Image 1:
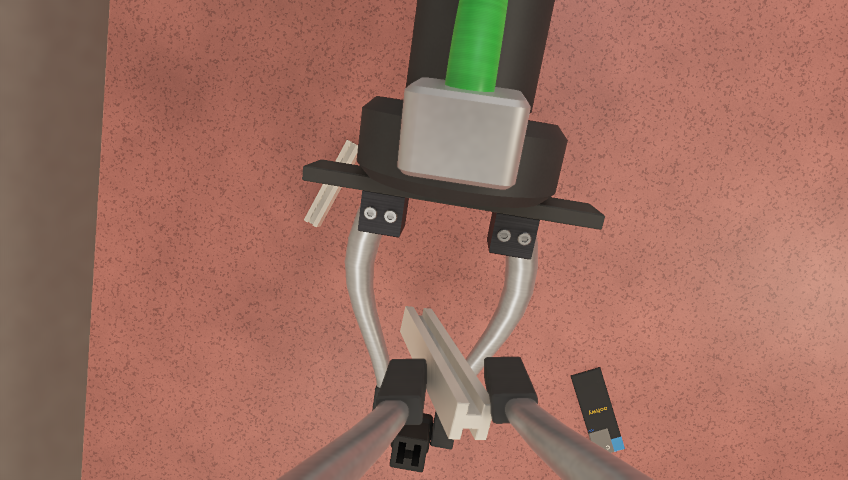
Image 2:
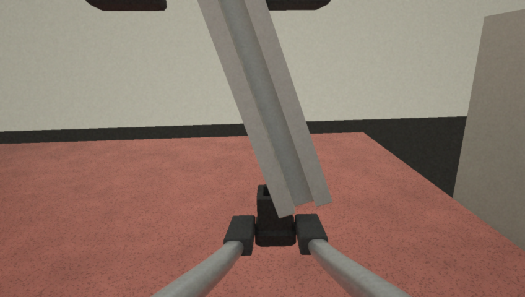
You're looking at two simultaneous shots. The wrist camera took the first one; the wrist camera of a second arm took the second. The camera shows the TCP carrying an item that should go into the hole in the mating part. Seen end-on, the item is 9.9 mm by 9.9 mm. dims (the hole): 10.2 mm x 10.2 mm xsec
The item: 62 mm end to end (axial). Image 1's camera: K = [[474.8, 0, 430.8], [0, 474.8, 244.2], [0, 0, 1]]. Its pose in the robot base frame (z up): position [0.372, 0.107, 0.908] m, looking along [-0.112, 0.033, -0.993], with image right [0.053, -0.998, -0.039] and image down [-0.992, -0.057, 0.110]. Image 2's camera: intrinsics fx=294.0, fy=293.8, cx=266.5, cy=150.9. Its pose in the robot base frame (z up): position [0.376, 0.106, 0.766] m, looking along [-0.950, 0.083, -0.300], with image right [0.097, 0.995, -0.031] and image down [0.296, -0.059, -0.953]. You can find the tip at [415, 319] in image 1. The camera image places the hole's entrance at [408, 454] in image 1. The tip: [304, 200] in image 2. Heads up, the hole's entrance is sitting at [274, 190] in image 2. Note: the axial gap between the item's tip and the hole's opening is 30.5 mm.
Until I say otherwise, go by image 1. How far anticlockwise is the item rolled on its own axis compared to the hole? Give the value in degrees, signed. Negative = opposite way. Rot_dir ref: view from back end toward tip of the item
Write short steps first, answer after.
Across its tip, its midline runs from [402, 318] to [428, 321]
Matched to the hole, that would run from [402, 319] to [428, 320]
So it's rolled about 2° clockwise
=> -2

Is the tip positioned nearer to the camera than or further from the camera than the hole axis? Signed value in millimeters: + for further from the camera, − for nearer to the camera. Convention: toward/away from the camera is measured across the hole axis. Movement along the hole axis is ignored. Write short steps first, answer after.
Image 1: tip at [415, 319], hole at [408, 454]
Image 2: tip at [304, 200], hole at [274, 190]
Let g be the gap along the axis, d the offset away from image 1's camera, and s the offset to the right in image 1
s ≈ -7.1 mm
In image 1 it looks -44.4 mm out along the axis: 0.51 g + 0.86 d + 0.03 s = -44.4
In image 2 it looks -1.9 mm out along the axis: 0.9 g + 0.43 d + 0.01 s = -1.9
Solving: g = 31.4 mm, d = -70.0 mm
=> -70.0

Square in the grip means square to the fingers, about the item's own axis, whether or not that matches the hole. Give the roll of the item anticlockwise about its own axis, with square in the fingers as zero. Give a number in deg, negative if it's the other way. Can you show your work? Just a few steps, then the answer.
Across its tip, its midline runs from [402, 318] to [428, 321]
Square in the fingers, that would run from [402, 321] to [429, 317]
So it's rolled about 15° clockwise
=> -15

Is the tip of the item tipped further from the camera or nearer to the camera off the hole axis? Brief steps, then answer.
Tip at [415, 319]
50 mm back along its center line: [457, 395]
If it were straight, that would be at [401, 371]
The difference has a component of 17.3 px further from the camera
At about 3.67 px/mm, that's 17.3 / 3.67 = 4.7 mm
Its back end leans asin(4.7 / 50) = 5° that way, so its tip points nearer to the camera
=> Nearer

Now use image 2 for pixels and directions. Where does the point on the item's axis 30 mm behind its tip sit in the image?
[250, 47]

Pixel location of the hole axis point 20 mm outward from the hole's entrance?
[273, 148]

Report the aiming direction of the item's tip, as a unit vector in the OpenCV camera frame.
[0.34, 0.92, 0.18]

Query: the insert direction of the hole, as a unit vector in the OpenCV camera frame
[0.03, 0.95, 0.30]

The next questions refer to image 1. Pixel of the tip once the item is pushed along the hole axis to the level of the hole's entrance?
[420, 300]
